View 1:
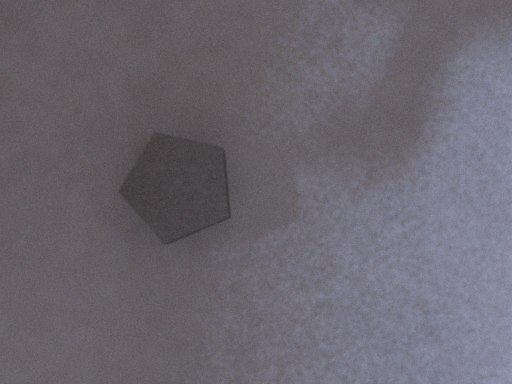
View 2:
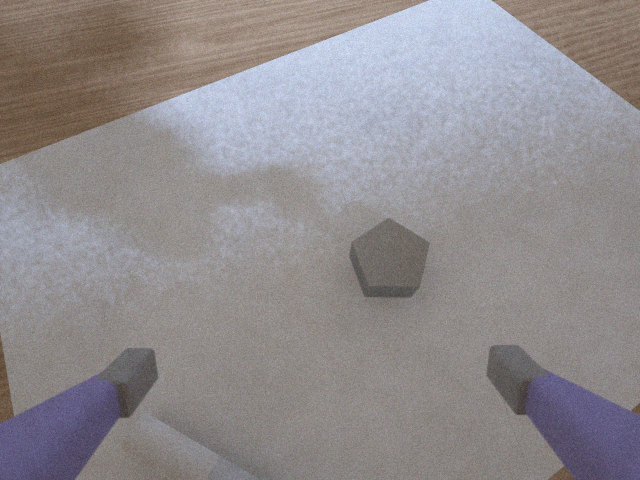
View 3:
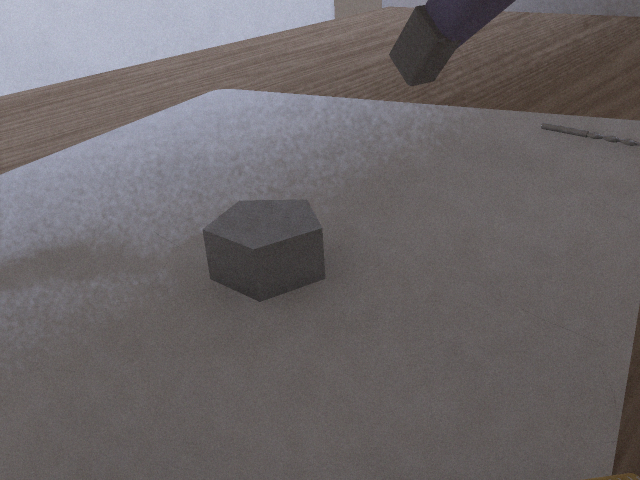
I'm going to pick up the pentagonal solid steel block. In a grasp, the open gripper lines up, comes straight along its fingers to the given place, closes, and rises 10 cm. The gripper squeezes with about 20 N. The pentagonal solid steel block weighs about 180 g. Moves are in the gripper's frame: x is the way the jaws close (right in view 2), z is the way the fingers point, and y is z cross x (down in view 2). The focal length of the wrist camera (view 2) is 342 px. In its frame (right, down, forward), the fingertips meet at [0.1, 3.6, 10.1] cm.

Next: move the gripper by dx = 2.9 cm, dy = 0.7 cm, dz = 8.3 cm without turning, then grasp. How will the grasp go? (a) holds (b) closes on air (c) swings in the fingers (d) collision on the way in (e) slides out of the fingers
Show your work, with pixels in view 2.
Open fingertips: [285, 282] and [467, 280]
Their height above the table: 1.0 cm
Way in: clear.
The fingers overlap it by 1.1 cm from their tips.
Width at the pads: 2.9 cm
Once gripped, the pads press on it about 20° from head-on.
Weight: about 180 g
Center of mass: [388, 260]
The pads can hold that.
Answer: a
